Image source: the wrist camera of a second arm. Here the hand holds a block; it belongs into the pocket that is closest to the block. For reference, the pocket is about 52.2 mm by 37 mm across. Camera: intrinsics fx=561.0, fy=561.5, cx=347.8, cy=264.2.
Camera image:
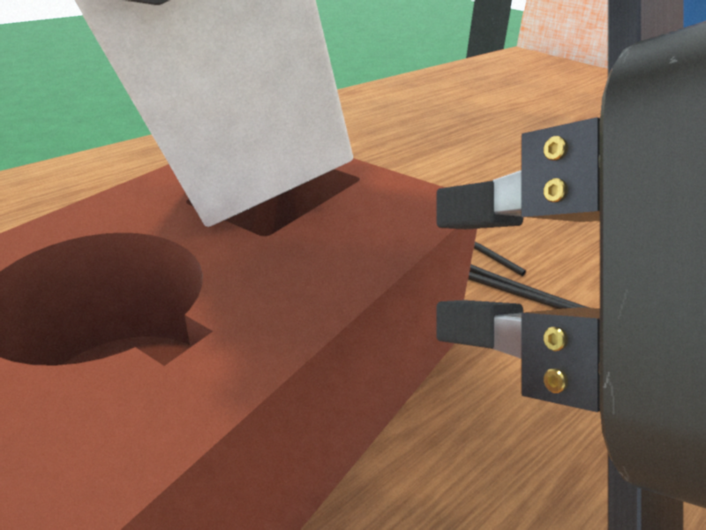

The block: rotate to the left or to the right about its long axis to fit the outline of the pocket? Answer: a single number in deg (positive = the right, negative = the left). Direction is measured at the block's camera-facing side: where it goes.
+31
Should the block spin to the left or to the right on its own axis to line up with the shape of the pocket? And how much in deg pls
Right, 31 degrees
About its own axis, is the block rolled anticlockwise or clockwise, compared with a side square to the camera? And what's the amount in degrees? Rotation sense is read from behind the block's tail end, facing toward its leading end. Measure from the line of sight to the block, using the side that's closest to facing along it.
Anticlockwise, 5 degrees
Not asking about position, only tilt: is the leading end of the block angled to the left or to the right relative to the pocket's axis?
Right
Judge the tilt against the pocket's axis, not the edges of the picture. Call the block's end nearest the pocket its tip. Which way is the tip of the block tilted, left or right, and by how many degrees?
Right, 15 degrees
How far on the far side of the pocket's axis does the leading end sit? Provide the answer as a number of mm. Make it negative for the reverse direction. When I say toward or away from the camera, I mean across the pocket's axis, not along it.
-5.3
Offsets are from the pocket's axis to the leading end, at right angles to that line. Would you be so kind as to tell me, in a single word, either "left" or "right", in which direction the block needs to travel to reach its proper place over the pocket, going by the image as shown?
right
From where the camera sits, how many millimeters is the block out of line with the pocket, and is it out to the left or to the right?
3.9 mm, to the left
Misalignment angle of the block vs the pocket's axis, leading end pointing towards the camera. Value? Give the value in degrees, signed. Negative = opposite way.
-15
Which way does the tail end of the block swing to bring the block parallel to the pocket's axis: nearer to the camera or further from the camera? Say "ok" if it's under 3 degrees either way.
Further
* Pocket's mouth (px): [276, 189]
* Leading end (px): [263, 162]
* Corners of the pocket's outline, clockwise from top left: [182, 201], [285, 152], [363, 178], [265, 238]
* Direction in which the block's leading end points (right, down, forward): [0.19, 0.61, 0.77]
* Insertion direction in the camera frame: [-0.03, 0.82, 0.57]
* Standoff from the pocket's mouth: 12.9 mm
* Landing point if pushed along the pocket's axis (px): [265, 197]
